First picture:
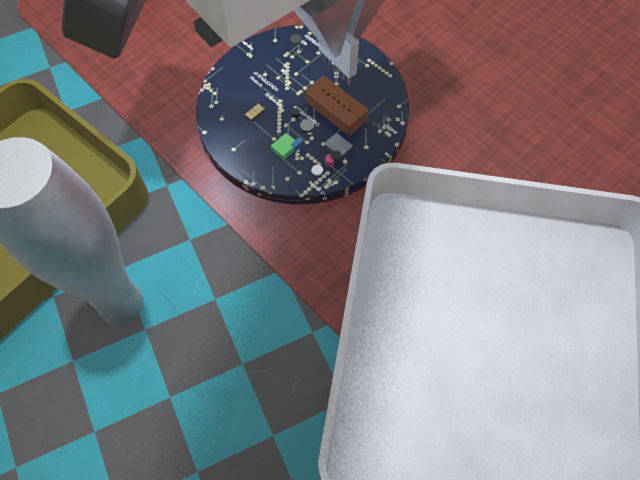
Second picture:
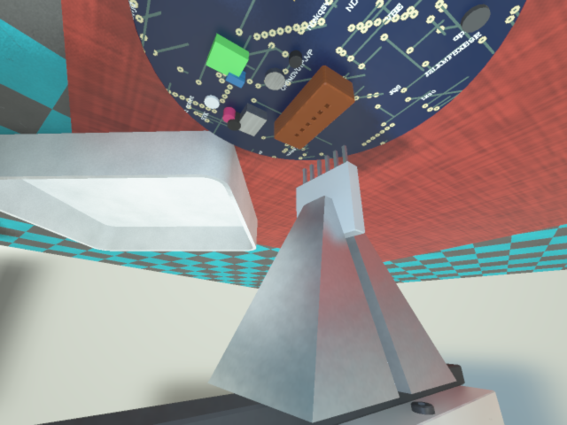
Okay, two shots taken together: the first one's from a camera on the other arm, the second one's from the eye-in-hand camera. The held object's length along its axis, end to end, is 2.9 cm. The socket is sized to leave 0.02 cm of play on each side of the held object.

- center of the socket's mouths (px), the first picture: [336, 100]
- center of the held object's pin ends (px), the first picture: [337, 72]
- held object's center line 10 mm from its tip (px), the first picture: [337, 57]
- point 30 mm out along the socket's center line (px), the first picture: [336, 57]
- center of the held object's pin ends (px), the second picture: [322, 158]
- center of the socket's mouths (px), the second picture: [310, 122]
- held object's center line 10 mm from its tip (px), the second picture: [324, 184]
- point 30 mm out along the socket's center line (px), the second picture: [314, 194]
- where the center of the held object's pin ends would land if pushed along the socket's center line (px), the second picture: [320, 121]
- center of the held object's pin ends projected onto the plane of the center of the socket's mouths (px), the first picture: [337, 94]
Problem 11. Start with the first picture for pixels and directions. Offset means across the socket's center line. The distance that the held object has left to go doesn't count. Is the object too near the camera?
No
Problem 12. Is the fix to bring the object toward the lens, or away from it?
Toward the lens, 3.4 mm.
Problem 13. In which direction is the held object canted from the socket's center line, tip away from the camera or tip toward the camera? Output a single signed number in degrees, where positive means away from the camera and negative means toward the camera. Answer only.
0
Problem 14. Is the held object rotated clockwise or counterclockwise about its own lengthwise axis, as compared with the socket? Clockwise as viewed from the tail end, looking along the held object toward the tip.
clockwise
